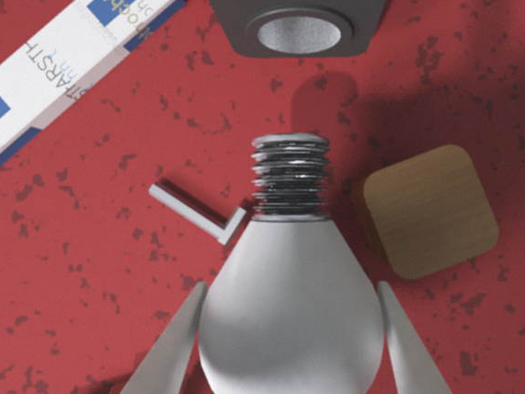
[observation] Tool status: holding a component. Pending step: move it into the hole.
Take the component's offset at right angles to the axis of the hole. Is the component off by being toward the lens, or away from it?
Away from the lens, 1.3 mm.
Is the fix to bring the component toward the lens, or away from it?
Toward the lens, 1.3 mm.
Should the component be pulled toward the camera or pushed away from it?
pulled
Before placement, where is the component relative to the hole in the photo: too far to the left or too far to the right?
It's too far to the left.
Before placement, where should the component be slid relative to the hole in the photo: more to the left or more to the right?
It should be slid more to the right.
